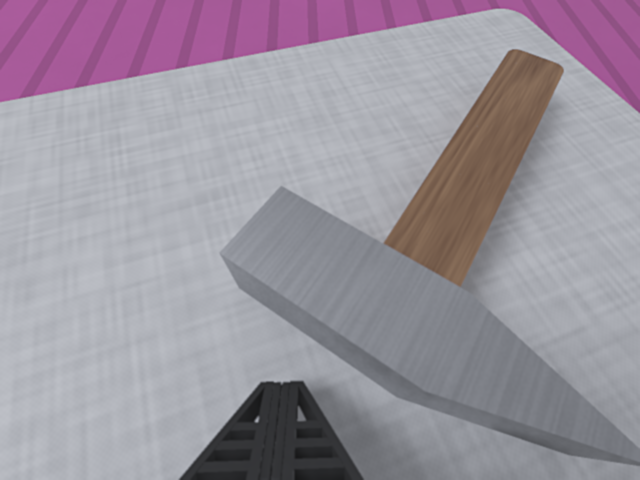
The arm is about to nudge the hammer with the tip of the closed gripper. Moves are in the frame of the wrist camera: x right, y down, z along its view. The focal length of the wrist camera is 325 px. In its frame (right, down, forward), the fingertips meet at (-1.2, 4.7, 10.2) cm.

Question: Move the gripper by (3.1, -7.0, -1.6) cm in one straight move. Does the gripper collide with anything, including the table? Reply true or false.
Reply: true

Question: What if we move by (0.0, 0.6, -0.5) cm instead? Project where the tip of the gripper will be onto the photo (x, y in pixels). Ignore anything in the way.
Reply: (280, 417)
